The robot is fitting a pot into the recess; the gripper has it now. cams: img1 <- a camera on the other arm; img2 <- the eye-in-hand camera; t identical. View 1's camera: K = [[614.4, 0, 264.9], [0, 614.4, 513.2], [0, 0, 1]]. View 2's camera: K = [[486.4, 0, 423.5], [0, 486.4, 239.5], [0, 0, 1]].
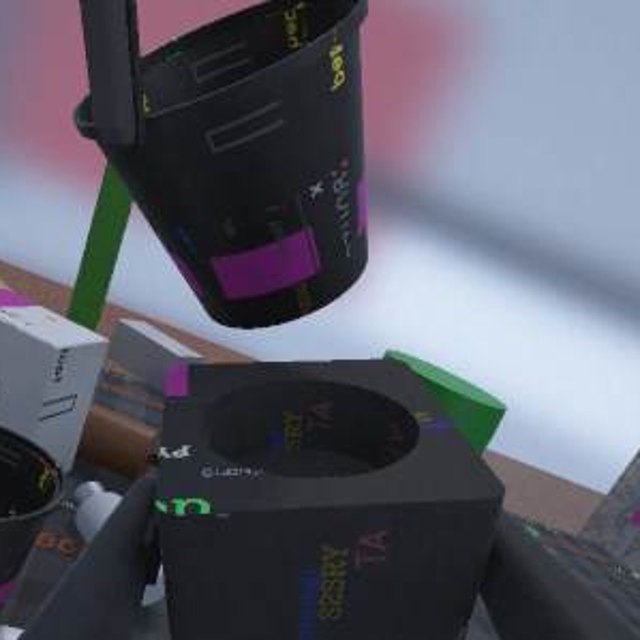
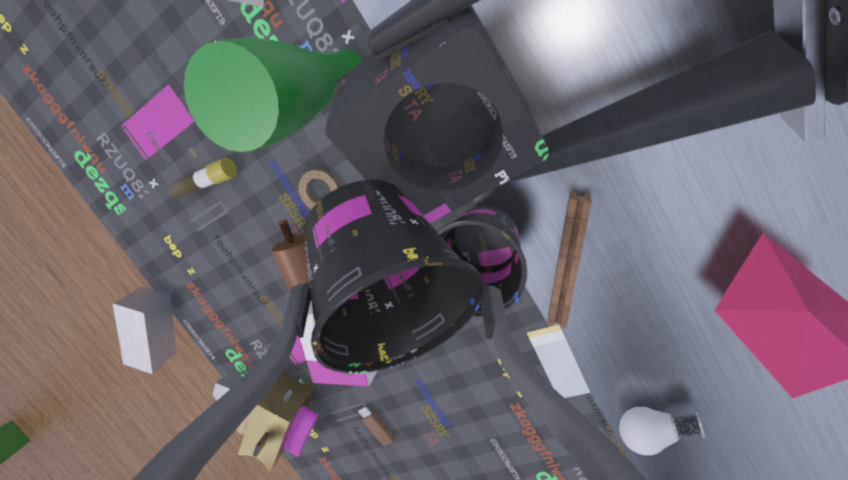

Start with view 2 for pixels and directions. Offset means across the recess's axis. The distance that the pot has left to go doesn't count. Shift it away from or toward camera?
Toward

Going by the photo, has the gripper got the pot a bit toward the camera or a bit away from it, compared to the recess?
A bit away from the camera, 21.6 mm.

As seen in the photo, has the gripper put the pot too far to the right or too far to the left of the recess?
It has put it too far to the left.

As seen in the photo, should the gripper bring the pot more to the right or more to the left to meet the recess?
It should bring it more to the right.

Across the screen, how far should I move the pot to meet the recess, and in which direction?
28.7 mm to the right

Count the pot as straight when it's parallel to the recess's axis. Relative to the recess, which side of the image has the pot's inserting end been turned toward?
Left

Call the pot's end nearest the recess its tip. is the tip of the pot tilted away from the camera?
no

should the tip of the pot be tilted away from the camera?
yes
